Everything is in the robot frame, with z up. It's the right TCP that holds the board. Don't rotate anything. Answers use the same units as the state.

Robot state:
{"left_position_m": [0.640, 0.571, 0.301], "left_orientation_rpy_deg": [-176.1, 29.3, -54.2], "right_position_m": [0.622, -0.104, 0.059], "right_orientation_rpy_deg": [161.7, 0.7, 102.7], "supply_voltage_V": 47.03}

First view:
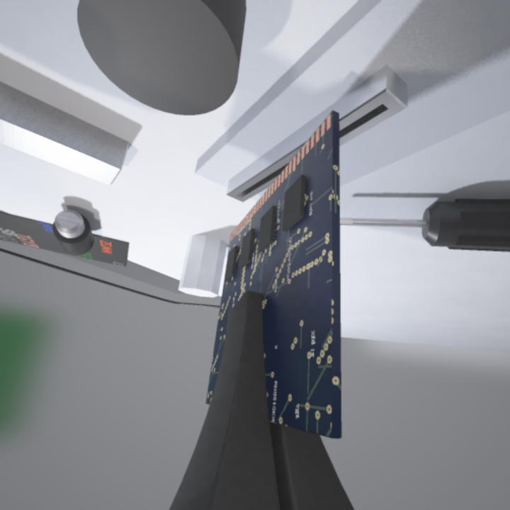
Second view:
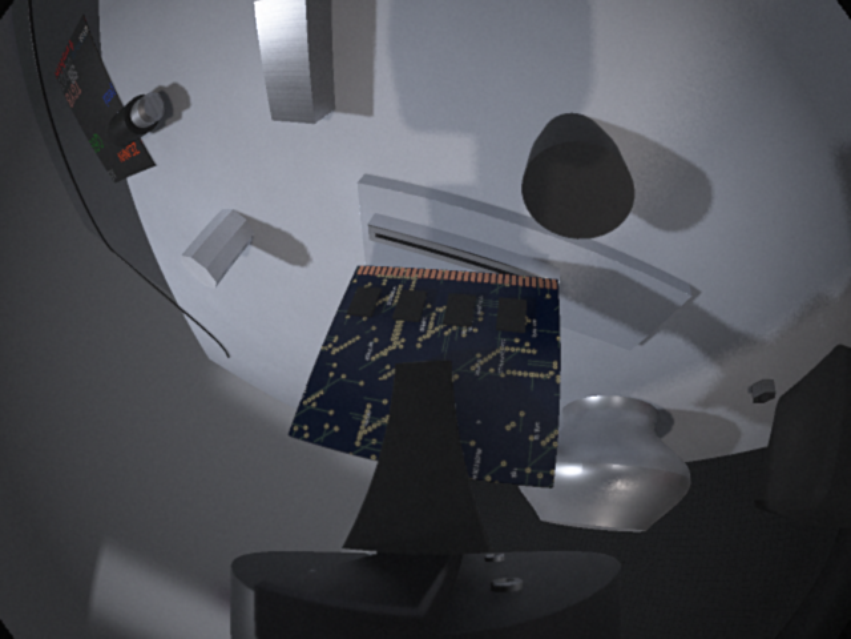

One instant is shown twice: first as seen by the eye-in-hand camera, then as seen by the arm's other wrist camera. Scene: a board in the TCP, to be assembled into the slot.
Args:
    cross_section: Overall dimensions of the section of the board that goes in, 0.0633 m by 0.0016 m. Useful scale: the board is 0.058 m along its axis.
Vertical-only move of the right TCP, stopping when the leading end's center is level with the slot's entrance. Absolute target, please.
[0.622, -0.104, 0.046]
